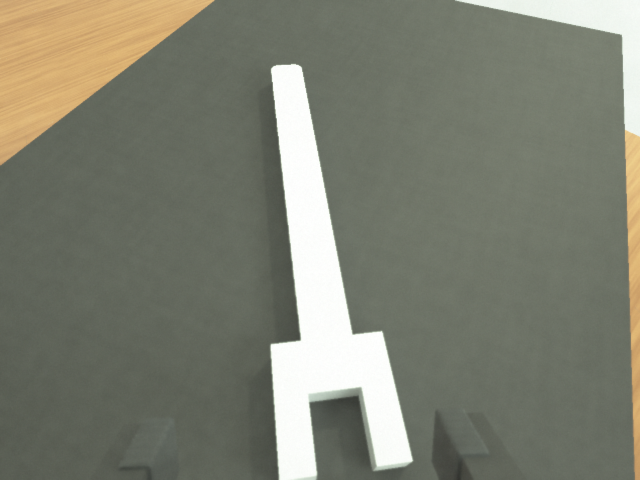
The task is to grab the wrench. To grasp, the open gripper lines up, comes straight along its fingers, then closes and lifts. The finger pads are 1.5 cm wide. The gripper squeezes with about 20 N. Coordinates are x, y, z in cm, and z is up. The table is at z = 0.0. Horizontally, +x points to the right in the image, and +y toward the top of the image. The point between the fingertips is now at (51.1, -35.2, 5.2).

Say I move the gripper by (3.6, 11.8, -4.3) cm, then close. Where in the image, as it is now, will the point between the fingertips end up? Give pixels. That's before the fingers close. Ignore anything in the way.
(378, 215)

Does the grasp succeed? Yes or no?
No
